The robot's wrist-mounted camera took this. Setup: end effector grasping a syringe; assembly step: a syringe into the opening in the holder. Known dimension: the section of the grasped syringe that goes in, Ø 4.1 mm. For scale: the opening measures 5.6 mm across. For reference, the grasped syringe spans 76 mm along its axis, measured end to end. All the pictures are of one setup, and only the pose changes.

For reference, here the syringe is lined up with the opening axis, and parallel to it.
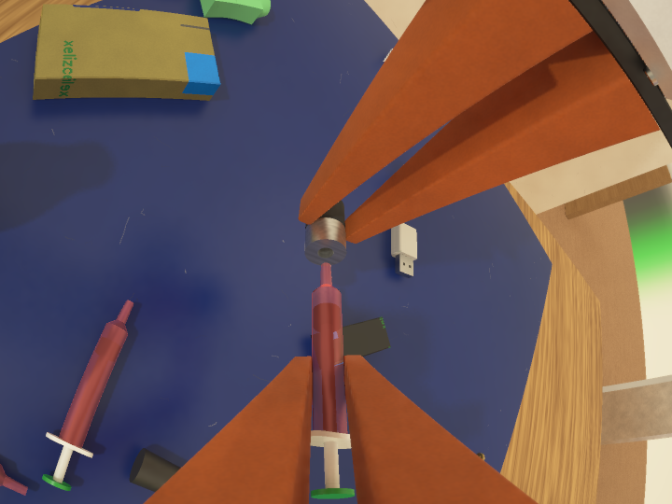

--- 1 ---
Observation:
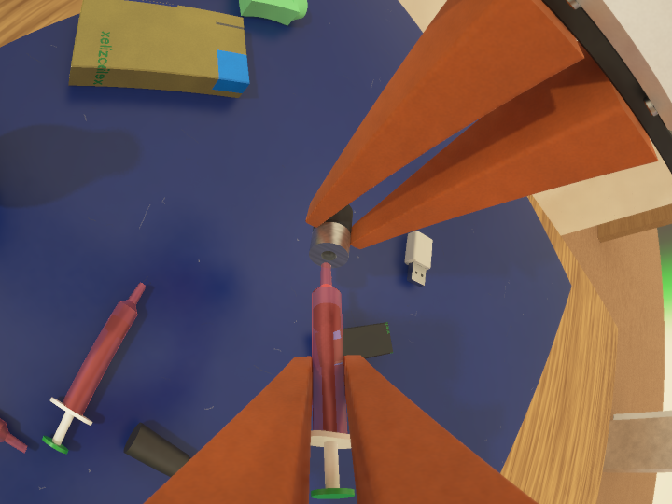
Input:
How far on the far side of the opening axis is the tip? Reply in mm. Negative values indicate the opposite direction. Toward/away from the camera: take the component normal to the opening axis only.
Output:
-5.5
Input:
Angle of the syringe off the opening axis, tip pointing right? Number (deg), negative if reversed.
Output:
-7
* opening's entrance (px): (328, 255)

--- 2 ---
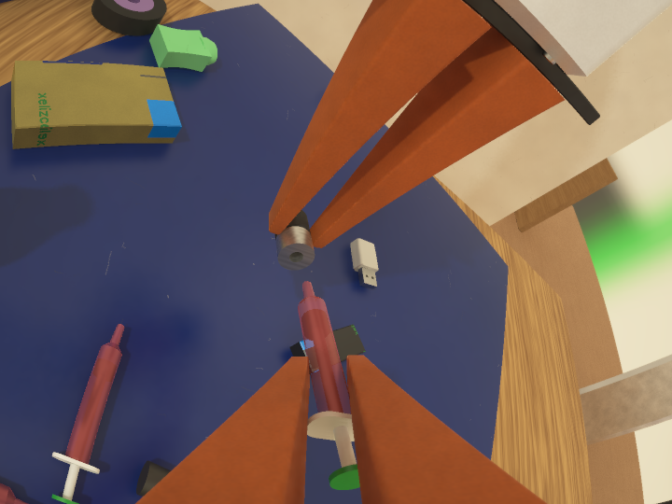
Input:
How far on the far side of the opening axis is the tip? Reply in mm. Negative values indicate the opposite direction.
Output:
-2.7
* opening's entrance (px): (296, 257)

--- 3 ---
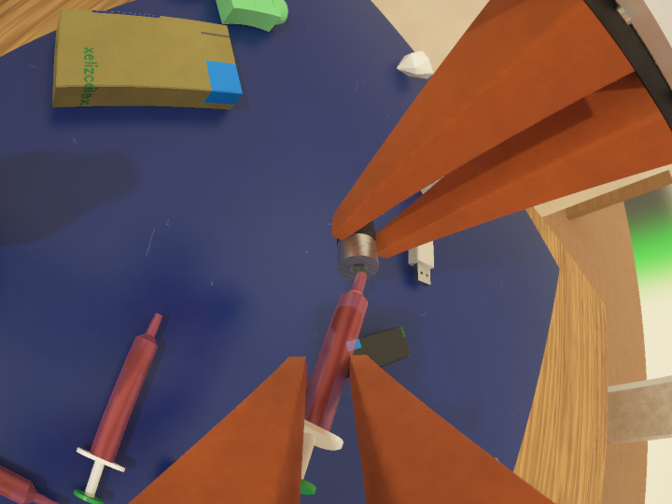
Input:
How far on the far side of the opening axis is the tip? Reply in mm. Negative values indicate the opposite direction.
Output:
-1.5
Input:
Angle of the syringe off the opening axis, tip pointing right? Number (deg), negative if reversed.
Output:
+17
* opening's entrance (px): (358, 268)

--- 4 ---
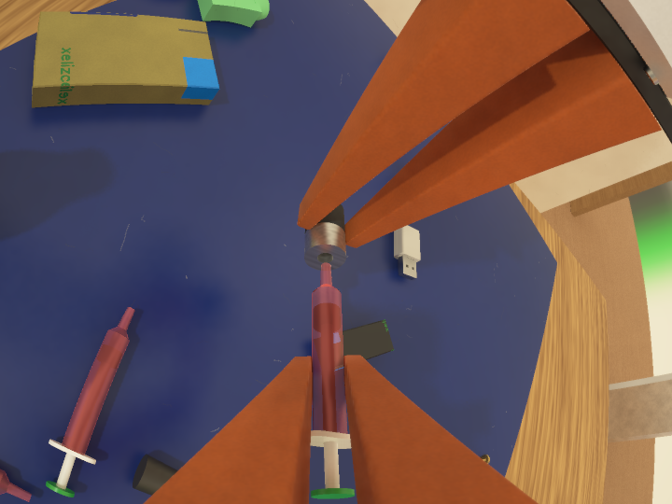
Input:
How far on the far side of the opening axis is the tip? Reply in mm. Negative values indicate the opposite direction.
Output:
-0.4
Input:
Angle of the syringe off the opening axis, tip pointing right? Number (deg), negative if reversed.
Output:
0
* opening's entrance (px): (325, 258)

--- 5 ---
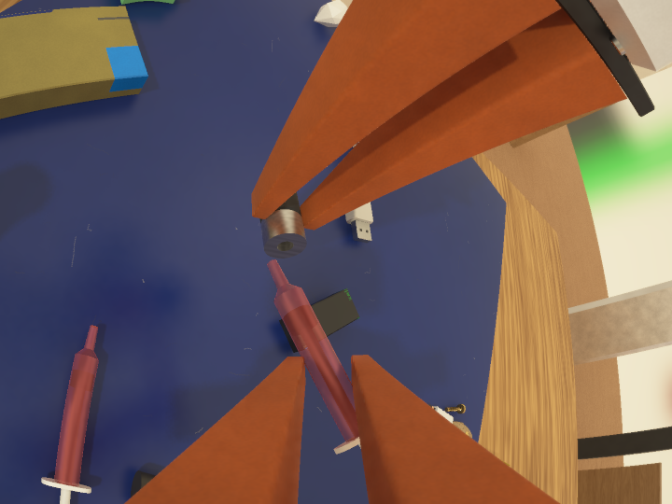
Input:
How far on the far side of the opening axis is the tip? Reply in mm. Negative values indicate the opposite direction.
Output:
-5.5
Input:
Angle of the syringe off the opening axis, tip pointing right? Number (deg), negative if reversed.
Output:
-16
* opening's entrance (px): (285, 246)

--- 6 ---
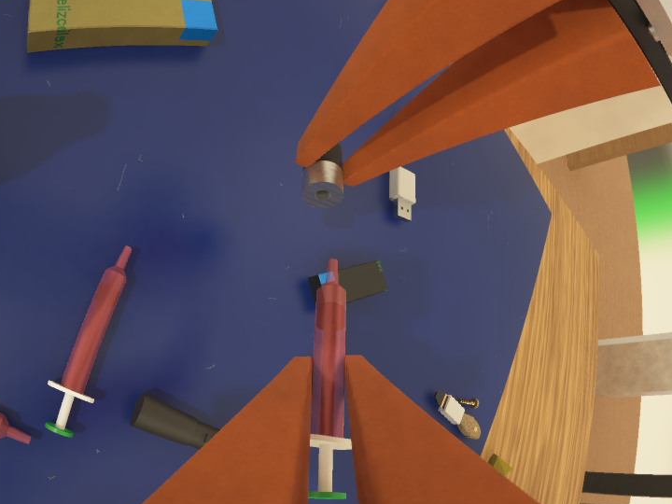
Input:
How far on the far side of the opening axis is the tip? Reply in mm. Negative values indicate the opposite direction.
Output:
+7.0
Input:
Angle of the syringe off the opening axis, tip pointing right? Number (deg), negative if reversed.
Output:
+3
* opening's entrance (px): (322, 195)

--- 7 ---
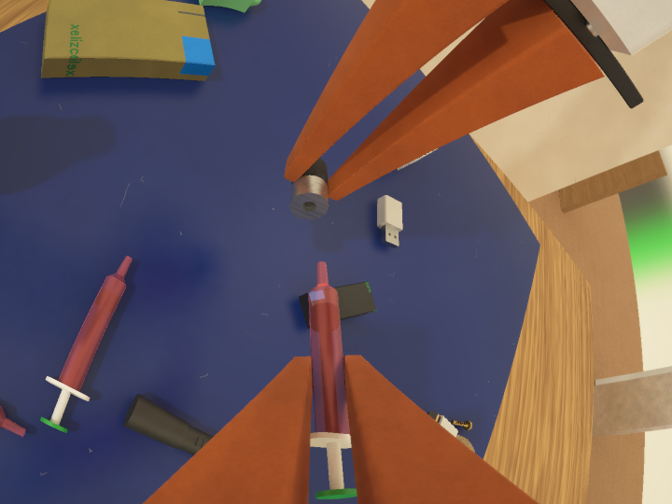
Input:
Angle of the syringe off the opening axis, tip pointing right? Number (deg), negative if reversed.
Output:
-2
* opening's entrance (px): (309, 206)
